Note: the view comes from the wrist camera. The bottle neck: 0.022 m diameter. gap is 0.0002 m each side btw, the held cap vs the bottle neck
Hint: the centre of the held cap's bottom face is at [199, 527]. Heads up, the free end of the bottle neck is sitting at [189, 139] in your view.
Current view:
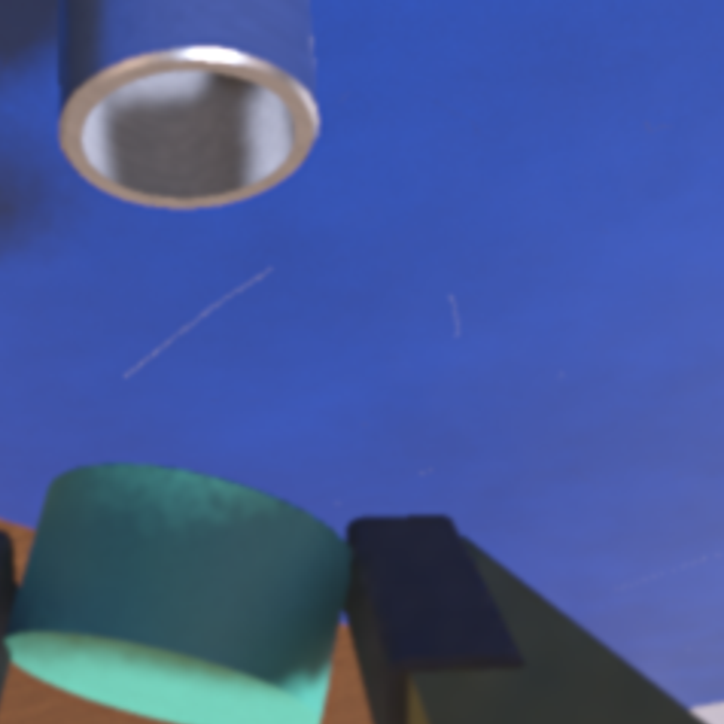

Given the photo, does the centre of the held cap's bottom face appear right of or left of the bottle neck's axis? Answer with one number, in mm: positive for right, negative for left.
-0.3
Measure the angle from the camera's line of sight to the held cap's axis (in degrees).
71.5 deg
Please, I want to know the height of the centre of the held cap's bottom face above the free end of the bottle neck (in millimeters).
33.2 mm
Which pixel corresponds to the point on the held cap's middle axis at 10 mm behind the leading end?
[170, 645]
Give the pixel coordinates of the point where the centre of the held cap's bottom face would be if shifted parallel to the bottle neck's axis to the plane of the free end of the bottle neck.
[186, 171]
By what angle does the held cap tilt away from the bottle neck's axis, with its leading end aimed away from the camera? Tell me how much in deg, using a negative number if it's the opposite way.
-0.4
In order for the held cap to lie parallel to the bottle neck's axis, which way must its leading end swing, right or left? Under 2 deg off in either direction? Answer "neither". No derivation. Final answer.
Left
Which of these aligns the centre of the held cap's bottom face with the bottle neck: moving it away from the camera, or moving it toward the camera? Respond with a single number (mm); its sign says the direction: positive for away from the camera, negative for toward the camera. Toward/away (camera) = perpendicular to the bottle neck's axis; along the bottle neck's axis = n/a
-4.8
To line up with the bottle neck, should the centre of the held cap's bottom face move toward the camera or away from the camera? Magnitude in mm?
Toward, 4.8 mm
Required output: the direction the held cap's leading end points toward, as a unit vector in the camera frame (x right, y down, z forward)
[0.23, -0.93, 0.29]
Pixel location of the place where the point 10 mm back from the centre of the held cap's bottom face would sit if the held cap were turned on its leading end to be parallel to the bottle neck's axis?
[204, 648]
